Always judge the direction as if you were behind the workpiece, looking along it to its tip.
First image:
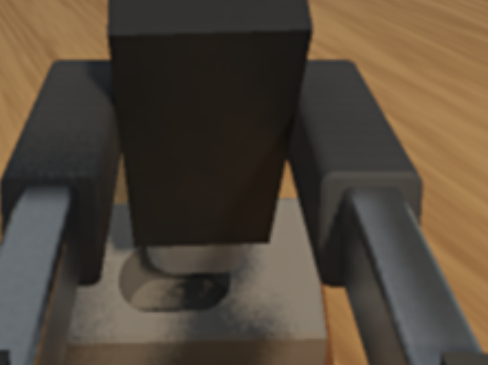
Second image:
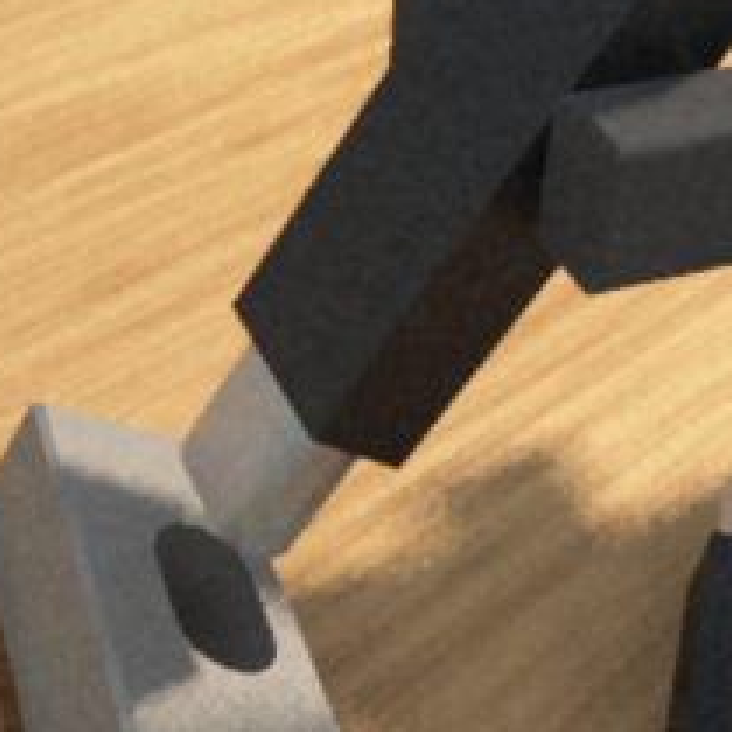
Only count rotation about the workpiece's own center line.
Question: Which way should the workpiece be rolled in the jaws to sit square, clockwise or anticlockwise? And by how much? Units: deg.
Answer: 2.0 degrees clockwise
